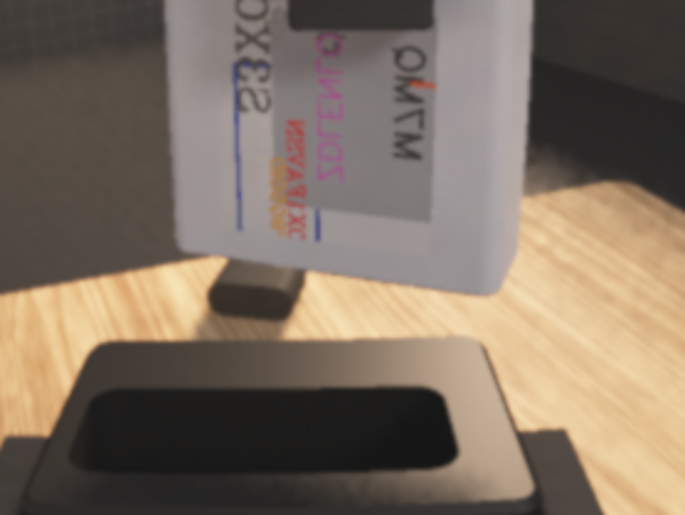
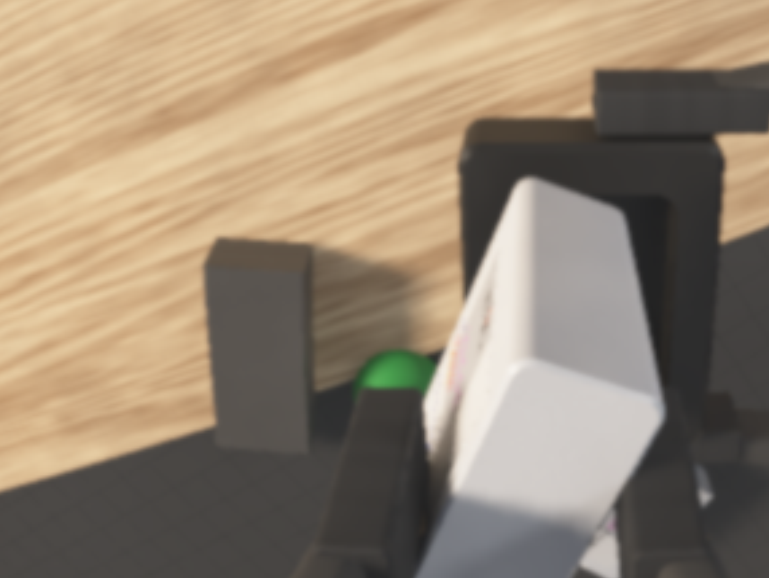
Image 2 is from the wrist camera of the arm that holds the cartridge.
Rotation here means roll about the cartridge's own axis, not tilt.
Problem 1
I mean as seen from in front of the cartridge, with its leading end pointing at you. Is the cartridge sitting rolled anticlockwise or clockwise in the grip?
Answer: anticlockwise

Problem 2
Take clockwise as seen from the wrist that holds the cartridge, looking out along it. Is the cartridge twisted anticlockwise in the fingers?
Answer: no

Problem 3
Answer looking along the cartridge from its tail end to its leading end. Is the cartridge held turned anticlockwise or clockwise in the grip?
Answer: clockwise
